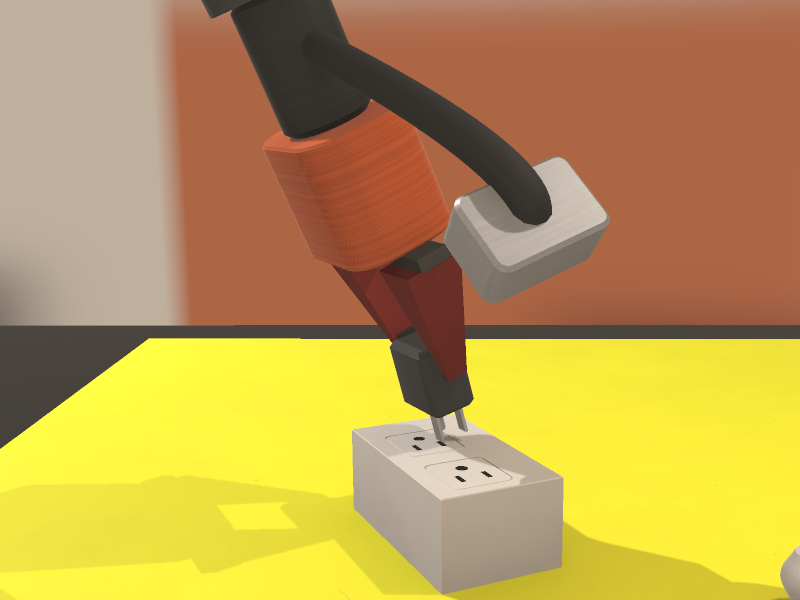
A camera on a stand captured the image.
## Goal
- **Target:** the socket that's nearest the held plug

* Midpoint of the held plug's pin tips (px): (447, 432)
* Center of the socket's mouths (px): (424, 442)
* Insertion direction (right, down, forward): [0.01, 0.98, 0.19]
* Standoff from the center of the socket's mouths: 2.8 mm
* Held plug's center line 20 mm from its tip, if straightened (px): (446, 391)
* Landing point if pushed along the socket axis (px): (447, 438)

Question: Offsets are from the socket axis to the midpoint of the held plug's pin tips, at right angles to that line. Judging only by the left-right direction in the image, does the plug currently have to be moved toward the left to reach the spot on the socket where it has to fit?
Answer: Yes

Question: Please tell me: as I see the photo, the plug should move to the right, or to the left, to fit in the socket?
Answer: To the left

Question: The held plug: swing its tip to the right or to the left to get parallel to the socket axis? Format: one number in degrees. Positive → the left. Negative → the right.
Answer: 13.4

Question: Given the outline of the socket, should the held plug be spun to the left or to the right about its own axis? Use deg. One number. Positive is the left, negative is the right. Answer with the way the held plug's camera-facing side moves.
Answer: 2.4

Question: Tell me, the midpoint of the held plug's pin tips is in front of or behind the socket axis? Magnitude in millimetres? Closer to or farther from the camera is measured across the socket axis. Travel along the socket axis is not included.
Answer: 6.0 mm behind

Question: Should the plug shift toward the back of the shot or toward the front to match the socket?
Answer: Toward the front

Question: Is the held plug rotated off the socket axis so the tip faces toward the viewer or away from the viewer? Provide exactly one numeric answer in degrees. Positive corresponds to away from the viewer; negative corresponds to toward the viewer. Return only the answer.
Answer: 6.1

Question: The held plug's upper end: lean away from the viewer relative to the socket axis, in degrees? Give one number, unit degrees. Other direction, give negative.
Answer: -6.1
